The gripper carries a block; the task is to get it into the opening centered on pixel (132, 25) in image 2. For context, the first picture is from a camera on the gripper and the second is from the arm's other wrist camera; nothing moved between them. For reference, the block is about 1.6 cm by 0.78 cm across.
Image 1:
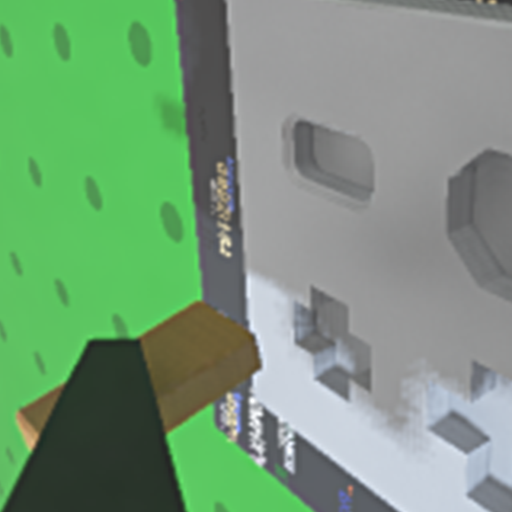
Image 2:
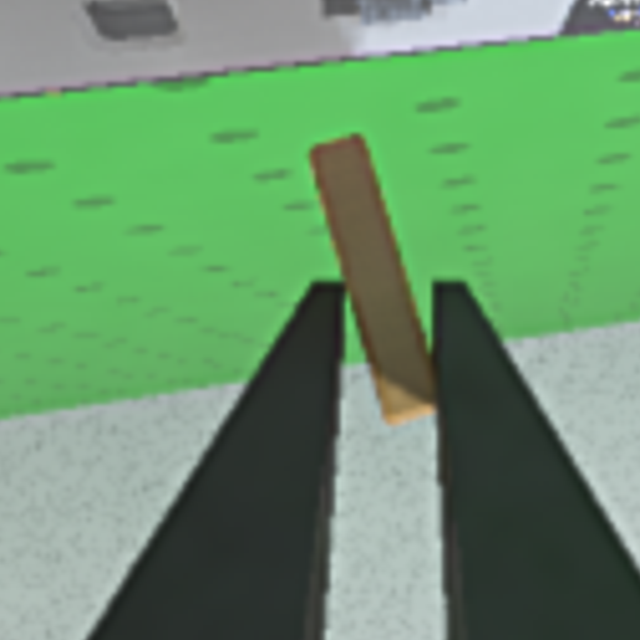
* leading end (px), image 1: [231, 331]
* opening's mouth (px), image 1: [325, 161]
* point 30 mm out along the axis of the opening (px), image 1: [168, 218]
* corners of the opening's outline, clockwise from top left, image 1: [286, 118], [367, 145], [367, 208], [289, 176]
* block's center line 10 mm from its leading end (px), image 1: [182, 363]
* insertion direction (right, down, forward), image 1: [0.83, -0.29, 0.48]
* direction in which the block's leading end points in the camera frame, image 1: [0.80, -0.43, 0.42]
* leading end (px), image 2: [336, 152]
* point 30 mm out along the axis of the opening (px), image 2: [151, 253]
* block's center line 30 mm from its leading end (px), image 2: [402, 375]
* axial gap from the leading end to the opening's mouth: 19.6 mm
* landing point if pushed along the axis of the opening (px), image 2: [319, 10]
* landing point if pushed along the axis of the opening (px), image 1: [322, 290]
